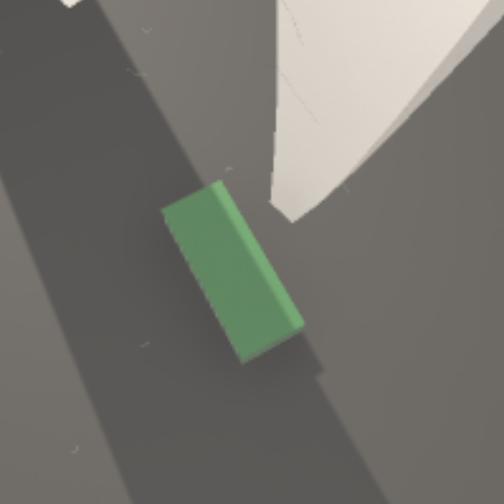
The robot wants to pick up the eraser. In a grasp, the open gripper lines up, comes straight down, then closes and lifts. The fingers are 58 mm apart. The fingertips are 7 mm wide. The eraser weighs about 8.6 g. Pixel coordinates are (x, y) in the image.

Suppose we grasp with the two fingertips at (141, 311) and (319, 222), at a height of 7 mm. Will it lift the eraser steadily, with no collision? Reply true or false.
true
